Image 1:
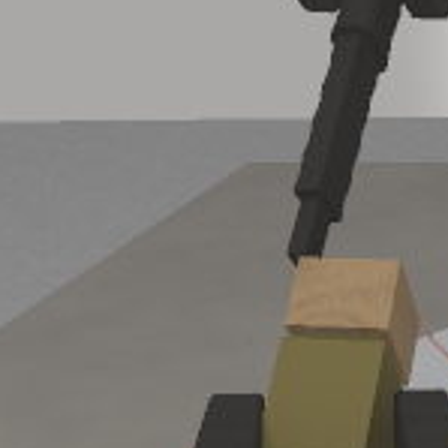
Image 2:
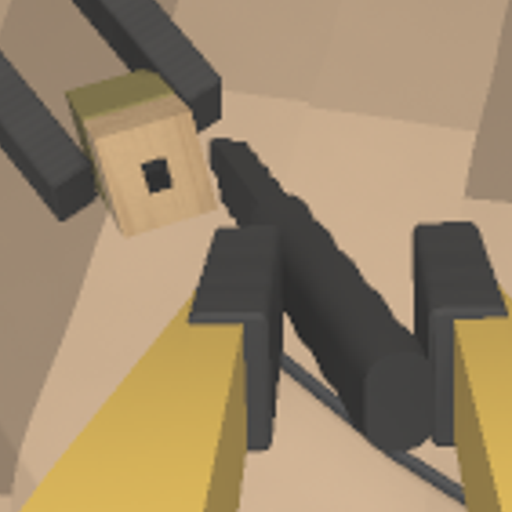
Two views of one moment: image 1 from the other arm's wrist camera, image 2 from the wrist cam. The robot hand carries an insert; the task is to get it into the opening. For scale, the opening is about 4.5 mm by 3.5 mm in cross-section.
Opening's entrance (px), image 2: (157, 175)
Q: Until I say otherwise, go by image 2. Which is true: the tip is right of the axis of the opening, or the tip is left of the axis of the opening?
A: Right
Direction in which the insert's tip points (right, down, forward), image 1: [-0.19, 0.89, -0.41]
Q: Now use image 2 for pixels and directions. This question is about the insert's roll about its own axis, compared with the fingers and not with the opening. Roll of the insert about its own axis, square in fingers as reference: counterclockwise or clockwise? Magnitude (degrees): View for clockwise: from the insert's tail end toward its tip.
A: Unclear from this view: probably between 20.0° clockwise and 11.0° counterclockwise. I'd look again from closer, or from another side.
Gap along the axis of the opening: 3 mm
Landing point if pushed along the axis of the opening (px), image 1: (297, 281)
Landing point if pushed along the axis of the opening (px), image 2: (214, 146)
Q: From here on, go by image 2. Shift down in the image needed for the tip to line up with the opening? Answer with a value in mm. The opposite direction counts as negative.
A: 3
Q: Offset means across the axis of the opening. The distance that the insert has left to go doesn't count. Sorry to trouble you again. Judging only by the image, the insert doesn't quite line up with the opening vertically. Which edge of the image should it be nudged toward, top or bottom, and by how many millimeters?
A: Bottom, 3 mm
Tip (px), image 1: (302, 262)
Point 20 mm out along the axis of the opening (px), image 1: (386, 168)
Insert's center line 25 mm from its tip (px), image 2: (259, 207)
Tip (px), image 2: (219, 152)
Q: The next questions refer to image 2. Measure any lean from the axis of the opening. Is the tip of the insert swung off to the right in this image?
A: Yes.
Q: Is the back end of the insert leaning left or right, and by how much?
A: Left, 2.0°
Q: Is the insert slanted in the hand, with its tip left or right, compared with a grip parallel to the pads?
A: Left
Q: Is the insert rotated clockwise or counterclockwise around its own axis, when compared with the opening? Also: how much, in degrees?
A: Unclear from this view: probably between 37.0° clockwise and 6.0° clockwise. A closer look or another angle would help.
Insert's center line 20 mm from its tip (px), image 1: (334, 143)
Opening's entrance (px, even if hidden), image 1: (361, 290)
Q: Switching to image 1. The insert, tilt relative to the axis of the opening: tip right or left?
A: Left
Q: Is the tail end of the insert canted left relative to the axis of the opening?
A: No
